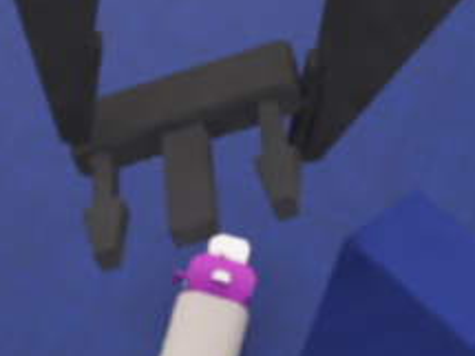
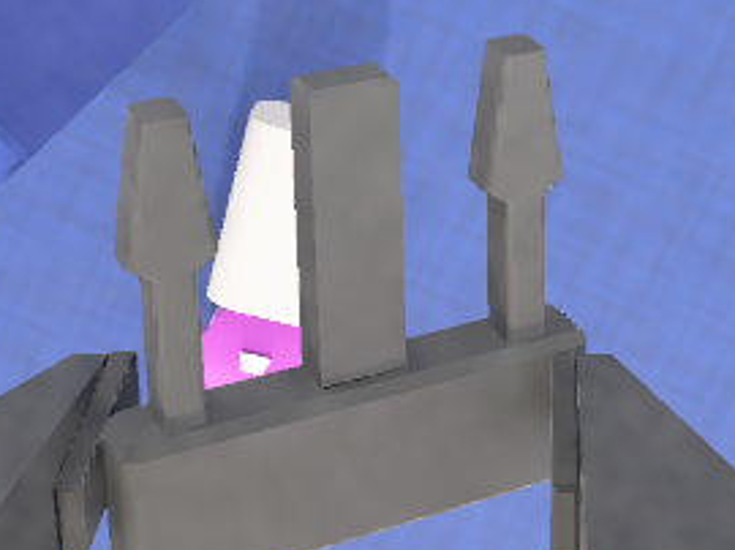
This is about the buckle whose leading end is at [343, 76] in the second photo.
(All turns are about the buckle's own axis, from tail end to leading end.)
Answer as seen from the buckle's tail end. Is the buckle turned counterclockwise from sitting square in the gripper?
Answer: No
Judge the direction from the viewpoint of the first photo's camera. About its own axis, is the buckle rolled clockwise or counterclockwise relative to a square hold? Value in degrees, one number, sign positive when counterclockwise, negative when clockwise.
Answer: +28
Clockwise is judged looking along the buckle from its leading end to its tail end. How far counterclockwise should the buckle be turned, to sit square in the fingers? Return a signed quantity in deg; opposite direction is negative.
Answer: -28
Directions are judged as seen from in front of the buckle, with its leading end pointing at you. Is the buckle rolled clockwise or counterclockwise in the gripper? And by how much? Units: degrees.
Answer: Counterclockwise, 28°
